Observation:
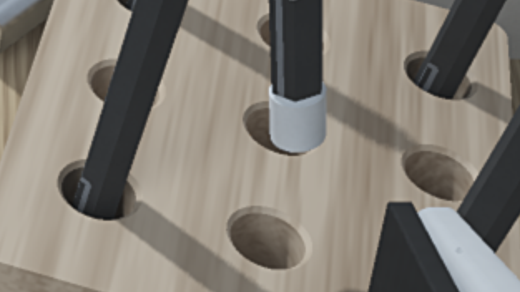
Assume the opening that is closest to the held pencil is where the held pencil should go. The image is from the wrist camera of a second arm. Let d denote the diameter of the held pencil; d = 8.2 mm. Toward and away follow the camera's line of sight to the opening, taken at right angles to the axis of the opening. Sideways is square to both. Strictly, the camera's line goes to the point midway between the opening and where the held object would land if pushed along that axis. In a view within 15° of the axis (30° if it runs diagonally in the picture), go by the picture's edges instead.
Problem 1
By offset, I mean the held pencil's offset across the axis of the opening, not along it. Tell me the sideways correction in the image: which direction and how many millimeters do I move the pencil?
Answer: Right, 2 mm
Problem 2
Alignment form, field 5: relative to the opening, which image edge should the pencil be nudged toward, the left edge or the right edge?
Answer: Right edge
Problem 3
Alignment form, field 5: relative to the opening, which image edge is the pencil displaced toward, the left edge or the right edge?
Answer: Left edge
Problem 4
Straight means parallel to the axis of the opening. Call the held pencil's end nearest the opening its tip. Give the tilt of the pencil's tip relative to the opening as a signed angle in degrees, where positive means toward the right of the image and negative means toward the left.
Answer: +18.6°
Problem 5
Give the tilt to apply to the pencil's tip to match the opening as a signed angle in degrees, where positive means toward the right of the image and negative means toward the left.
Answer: -18.6°
